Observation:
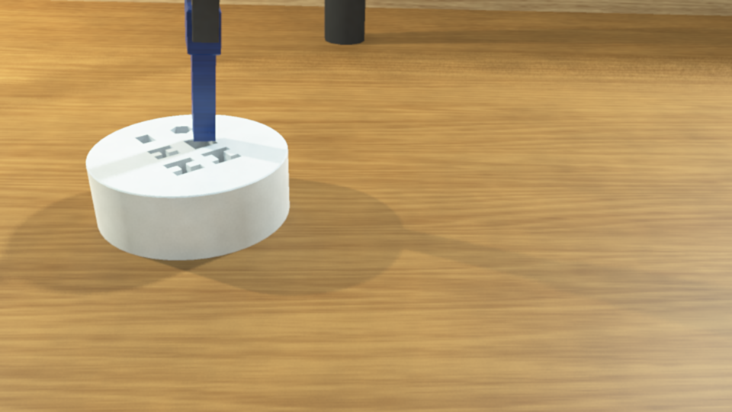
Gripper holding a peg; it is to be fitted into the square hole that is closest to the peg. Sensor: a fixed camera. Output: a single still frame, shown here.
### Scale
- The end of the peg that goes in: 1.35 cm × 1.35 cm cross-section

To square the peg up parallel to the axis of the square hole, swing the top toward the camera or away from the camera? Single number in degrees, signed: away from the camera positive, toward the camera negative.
8.2

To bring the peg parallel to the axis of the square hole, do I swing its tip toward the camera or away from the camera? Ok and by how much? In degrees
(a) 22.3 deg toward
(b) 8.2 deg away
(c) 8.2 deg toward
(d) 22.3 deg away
c

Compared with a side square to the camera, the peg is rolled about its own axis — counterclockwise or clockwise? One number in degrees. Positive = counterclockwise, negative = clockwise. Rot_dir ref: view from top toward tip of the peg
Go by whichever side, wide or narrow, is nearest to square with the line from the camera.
4.2

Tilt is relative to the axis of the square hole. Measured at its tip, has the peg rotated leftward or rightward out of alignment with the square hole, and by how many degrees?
Leftward, 4.1°

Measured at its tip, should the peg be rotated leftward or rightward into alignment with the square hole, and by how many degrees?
Rightward, 4.1°

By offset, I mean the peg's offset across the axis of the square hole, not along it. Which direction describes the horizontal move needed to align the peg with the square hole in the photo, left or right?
Left

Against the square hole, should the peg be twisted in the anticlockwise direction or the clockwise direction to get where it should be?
anticlockwise
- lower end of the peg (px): [203, 135]
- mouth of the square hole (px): [200, 142]
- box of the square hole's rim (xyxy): [184, 135, 216, 148]
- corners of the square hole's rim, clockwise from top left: [184, 141], [204, 135], [216, 142], [195, 148]
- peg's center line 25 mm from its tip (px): [203, 100]
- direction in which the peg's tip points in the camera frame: [-0.14, 0.80, 0.59]
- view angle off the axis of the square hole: 66.5 deg
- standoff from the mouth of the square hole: 3.6 mm
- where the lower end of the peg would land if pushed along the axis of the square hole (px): [204, 141]
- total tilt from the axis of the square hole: 9.2 deg
